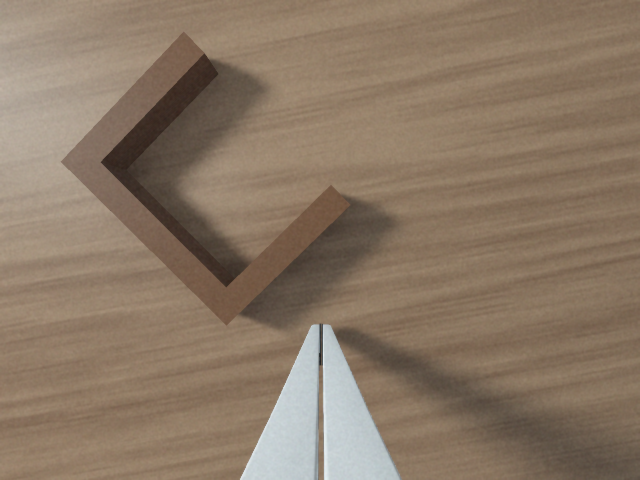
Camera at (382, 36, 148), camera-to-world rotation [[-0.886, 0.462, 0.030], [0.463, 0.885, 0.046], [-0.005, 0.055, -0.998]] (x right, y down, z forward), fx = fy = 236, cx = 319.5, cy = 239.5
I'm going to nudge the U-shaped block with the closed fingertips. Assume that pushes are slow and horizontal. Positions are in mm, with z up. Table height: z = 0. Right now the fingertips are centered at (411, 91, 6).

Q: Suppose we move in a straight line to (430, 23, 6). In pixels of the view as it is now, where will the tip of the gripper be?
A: (239, 245)

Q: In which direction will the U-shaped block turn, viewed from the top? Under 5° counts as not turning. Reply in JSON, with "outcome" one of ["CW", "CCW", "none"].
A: {"outcome": "none"}
